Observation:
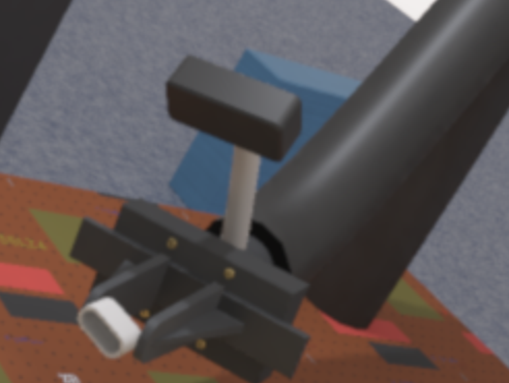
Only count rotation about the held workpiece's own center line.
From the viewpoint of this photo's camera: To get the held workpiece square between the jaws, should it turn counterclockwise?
yes

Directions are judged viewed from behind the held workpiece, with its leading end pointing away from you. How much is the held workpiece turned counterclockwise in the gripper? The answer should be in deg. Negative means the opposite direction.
+21
